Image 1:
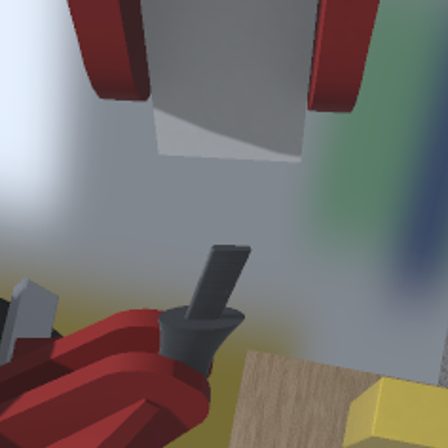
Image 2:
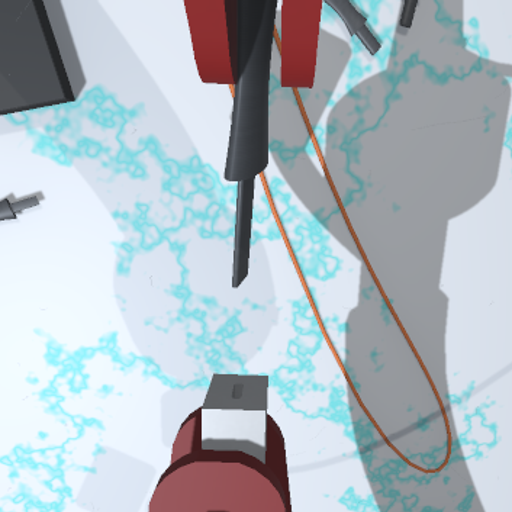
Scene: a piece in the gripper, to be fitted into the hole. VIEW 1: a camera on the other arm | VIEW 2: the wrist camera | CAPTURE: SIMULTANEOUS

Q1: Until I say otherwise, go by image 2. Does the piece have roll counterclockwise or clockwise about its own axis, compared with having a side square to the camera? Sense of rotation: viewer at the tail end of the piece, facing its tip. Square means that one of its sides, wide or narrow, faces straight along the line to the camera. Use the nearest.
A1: Clockwise

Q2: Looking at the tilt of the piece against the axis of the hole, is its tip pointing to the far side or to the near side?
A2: Far side

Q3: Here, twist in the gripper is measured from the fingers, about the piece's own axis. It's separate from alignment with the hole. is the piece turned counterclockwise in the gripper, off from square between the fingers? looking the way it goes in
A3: no

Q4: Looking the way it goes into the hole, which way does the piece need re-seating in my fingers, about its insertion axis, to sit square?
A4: Counterclockwise

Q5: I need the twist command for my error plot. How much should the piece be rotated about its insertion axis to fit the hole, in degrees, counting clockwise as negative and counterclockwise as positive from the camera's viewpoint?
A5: 15°

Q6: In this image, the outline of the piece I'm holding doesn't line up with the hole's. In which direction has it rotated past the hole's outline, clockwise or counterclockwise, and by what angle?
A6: Clockwise, 15°.
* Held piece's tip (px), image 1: (231, 248)
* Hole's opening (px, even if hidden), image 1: (232, 125)
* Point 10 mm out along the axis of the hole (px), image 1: (232, 205)
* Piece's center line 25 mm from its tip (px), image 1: (188, 351)
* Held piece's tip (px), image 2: (240, 280)
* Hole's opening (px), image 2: (237, 390)
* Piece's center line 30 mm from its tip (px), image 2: (256, 28)
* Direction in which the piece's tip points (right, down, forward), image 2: [-0.12, 0.82, 0.56]
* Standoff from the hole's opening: 16.6 mm
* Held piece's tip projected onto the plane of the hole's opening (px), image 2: (238, 391)
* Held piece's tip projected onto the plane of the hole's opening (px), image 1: (231, 124)
